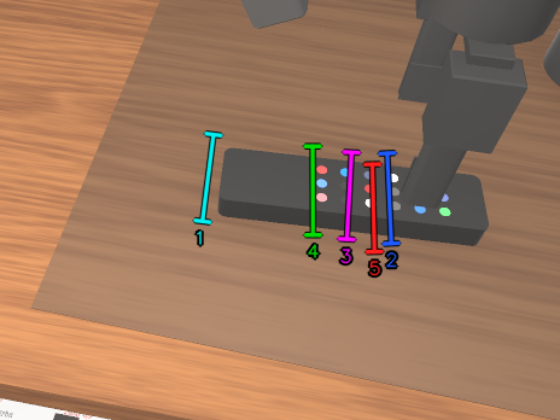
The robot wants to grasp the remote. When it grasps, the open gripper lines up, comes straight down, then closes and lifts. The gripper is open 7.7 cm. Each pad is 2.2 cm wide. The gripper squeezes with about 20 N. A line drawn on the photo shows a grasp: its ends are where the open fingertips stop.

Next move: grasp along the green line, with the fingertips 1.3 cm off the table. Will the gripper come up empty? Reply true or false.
false
